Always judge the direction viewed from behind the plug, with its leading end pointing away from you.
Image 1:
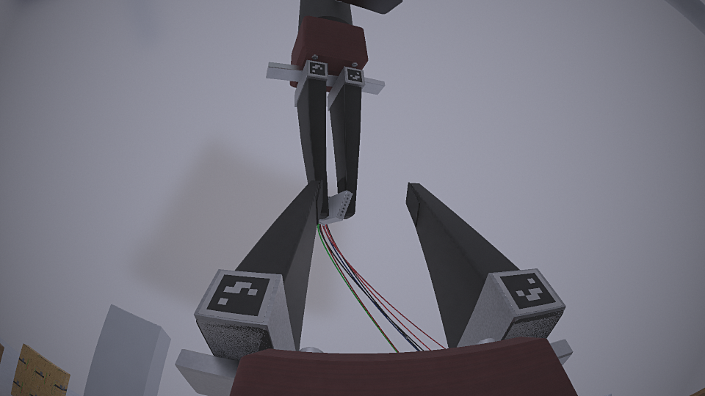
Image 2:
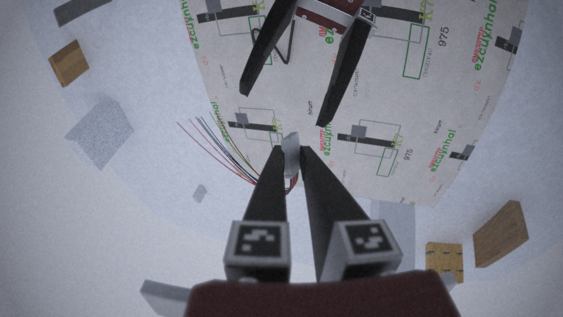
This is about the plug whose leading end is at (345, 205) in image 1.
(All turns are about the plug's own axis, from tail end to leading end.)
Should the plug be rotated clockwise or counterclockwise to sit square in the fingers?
clockwise
